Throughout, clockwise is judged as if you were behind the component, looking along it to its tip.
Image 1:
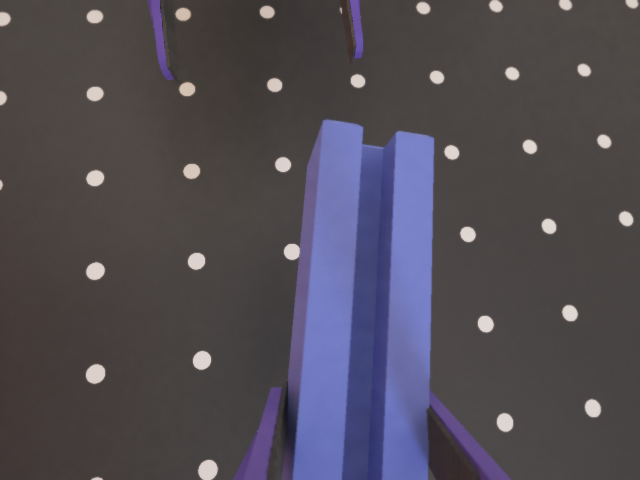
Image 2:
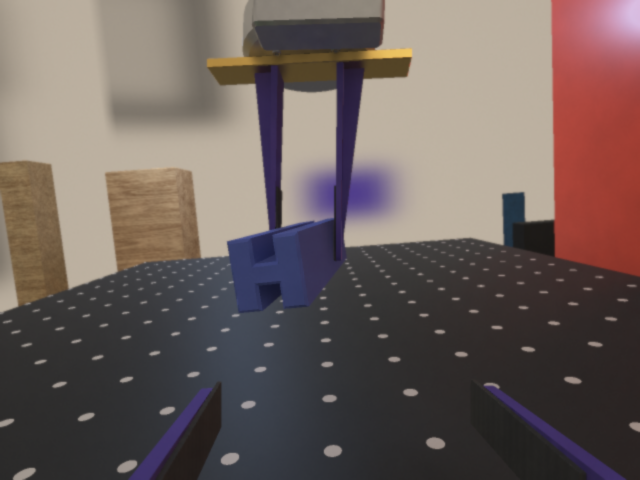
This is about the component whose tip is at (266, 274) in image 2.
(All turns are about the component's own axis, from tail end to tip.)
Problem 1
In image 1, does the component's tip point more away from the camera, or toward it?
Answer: away

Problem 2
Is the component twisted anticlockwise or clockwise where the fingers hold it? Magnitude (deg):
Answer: clockwise, 8 deg
